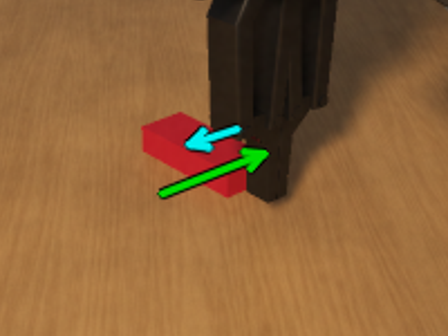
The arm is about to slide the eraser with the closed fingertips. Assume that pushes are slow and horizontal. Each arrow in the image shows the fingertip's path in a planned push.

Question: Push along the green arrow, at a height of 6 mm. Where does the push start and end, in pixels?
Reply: From [162, 193] to [264, 153]

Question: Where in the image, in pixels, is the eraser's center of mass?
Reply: [202, 152]

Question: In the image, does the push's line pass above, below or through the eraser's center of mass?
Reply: Below it

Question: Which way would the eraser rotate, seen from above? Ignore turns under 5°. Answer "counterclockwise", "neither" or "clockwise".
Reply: counterclockwise
